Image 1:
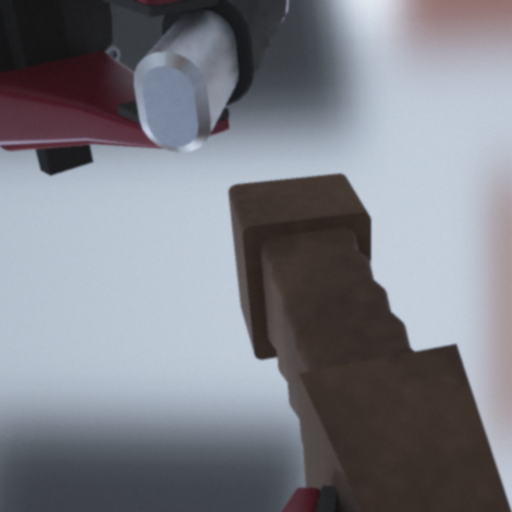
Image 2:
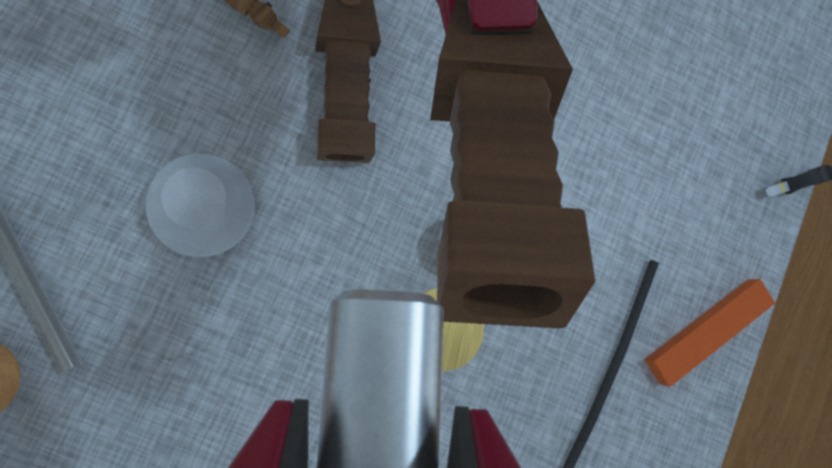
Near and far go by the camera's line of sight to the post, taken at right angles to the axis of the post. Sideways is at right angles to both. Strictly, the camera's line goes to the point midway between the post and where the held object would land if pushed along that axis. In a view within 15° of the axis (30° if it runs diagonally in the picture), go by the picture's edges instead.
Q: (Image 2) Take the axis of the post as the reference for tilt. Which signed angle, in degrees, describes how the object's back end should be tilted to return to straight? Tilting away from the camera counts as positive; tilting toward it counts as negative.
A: -18.2°

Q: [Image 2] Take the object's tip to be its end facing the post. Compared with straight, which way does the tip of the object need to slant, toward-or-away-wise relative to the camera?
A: Away from the camera

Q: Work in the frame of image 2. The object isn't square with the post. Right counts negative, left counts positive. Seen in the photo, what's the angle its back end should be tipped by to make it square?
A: -1.9°

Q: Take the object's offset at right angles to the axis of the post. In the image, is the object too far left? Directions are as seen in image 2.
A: No

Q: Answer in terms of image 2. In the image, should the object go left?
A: Yes

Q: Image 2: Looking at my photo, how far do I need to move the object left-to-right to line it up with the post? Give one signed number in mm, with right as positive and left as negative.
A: -23.8 mm

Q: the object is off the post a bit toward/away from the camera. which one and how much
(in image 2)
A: away, 24.9 mm

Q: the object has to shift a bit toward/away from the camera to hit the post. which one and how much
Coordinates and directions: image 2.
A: toward, 24.9 mm
